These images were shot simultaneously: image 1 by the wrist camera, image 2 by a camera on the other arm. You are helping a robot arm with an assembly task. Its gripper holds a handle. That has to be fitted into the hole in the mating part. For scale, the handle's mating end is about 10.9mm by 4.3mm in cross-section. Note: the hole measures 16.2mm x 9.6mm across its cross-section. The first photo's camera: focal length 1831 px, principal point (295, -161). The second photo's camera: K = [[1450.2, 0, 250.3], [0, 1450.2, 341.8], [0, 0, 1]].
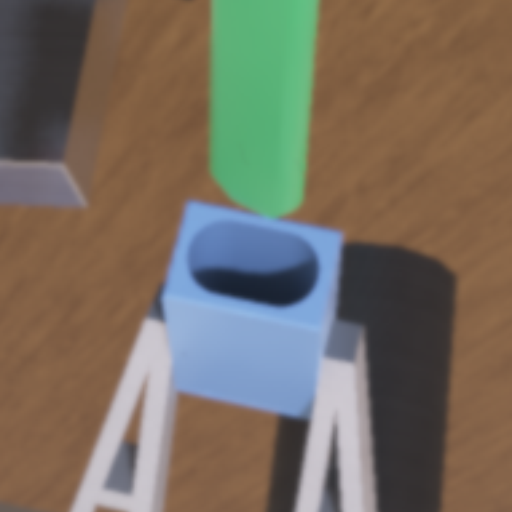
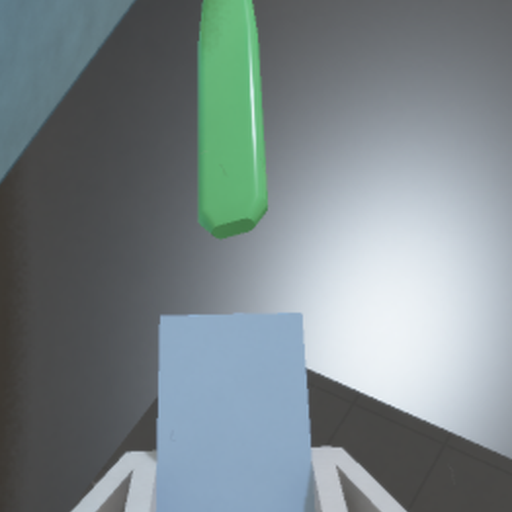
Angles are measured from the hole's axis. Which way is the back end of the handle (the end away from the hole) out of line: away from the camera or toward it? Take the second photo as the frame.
Away from the camera
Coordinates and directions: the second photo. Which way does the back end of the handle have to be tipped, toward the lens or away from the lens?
Toward the lens
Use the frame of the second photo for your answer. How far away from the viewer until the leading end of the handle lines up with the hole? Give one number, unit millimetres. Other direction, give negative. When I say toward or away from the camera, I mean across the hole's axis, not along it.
0.6
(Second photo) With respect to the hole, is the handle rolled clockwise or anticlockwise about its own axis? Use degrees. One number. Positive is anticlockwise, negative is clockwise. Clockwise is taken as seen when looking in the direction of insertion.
-17.5
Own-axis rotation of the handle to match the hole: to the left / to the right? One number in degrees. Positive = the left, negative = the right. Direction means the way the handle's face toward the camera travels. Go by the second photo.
-17.5
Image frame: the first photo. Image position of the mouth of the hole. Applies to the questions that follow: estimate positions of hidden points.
(253, 263)
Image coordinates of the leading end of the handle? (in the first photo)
(255, 200)
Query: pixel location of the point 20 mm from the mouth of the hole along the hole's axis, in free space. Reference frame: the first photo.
(251, 199)
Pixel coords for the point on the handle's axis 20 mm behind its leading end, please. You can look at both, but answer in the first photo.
(259, 101)
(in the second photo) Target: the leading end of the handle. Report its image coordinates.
(233, 228)
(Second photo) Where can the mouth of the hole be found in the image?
(231, 342)
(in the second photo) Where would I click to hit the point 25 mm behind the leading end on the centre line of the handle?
(230, 135)
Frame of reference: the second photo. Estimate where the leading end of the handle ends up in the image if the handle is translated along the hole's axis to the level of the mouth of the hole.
(236, 339)
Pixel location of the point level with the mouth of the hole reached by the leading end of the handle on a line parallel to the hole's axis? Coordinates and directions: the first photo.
(257, 269)
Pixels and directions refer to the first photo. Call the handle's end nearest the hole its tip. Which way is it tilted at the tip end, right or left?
left
